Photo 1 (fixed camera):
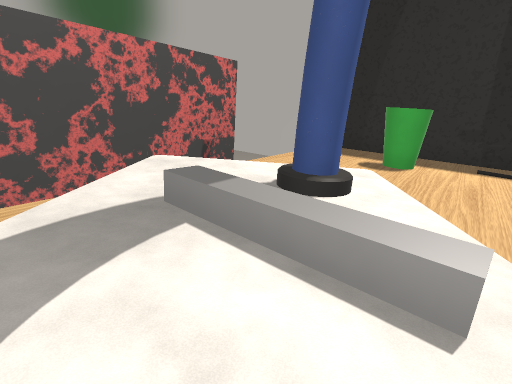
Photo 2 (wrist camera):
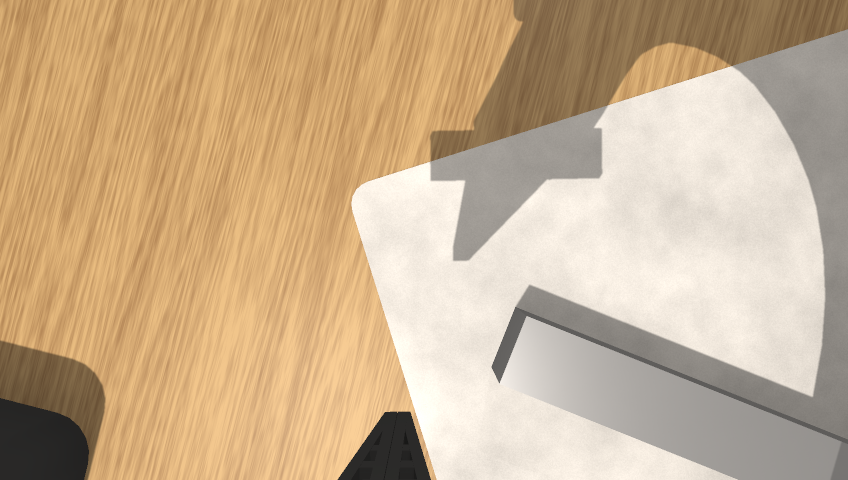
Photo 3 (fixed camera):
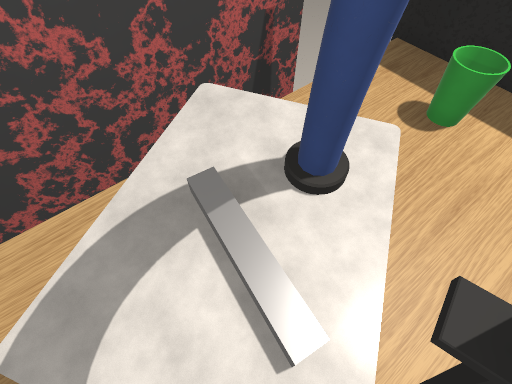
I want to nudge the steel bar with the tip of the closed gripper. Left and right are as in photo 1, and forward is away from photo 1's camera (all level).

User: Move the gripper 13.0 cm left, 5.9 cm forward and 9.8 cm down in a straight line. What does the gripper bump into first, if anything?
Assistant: The steel bar
